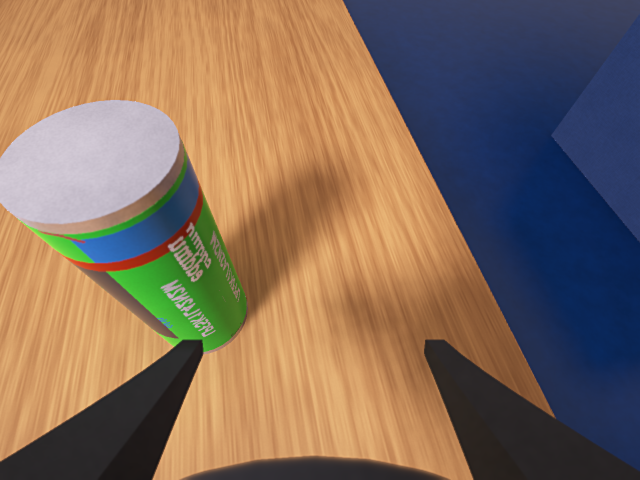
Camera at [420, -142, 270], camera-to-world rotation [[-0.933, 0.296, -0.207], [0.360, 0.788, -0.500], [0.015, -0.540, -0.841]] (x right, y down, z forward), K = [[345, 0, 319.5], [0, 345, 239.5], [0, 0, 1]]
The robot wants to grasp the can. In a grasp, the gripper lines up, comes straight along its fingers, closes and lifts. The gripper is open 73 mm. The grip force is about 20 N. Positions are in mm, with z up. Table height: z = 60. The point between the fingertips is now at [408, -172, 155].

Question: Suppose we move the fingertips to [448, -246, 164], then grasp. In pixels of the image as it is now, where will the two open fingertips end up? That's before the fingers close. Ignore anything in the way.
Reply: [58, 197] and [245, 198]

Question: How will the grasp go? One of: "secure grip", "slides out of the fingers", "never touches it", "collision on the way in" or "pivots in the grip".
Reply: secure grip

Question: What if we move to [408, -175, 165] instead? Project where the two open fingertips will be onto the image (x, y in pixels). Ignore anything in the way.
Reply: [192, 327] and [427, 327]

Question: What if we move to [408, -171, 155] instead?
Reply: [203, 346] and [425, 346]
